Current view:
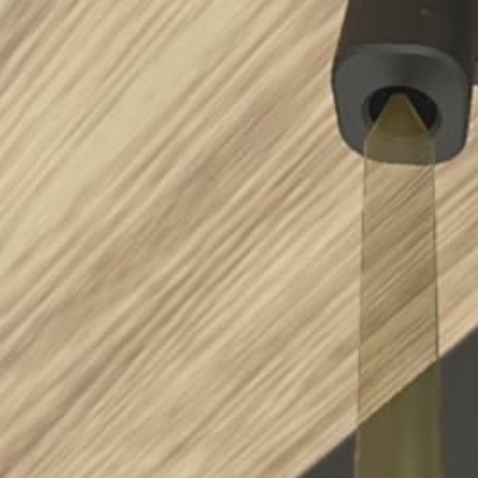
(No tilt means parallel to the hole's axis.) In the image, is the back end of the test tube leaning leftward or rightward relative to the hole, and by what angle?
Rightward, 7.8°
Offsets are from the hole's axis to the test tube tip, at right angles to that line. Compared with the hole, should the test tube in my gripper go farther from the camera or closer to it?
It should go farther from the camera.
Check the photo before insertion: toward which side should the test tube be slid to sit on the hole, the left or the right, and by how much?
The right, 0.8 mm
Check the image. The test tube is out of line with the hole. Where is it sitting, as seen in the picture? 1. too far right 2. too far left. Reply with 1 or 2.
2
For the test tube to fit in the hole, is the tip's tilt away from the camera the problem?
No
